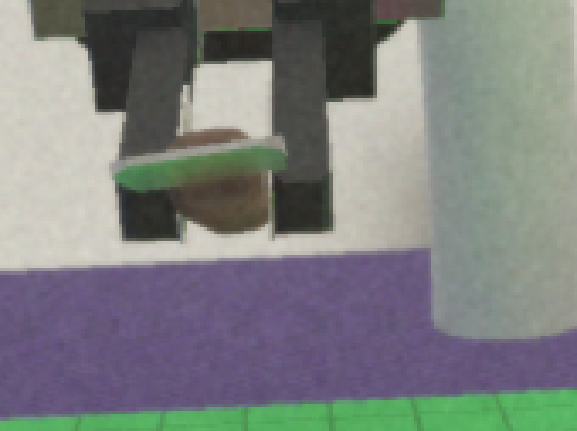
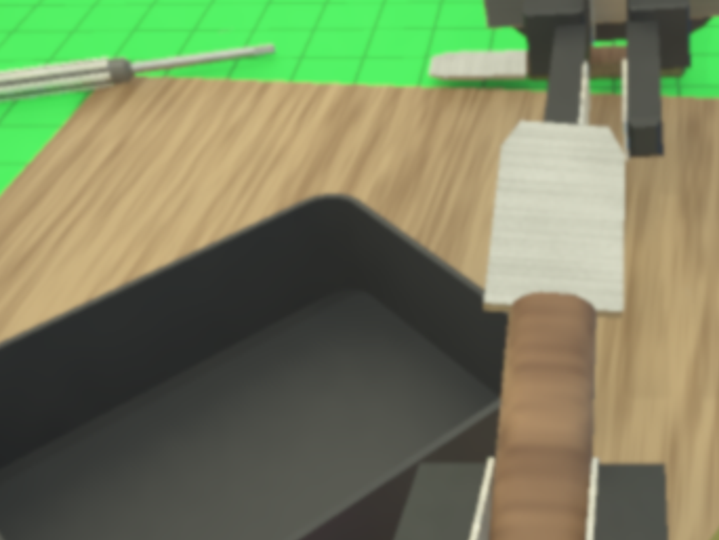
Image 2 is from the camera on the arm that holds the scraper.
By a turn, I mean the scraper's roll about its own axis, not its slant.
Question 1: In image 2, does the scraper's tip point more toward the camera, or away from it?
Away

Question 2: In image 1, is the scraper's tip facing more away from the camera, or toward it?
Toward

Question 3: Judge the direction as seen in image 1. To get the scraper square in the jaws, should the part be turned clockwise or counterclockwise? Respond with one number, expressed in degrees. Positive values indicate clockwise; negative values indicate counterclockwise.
6

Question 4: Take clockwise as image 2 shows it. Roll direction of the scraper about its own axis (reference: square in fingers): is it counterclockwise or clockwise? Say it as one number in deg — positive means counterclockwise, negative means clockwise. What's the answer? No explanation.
-6
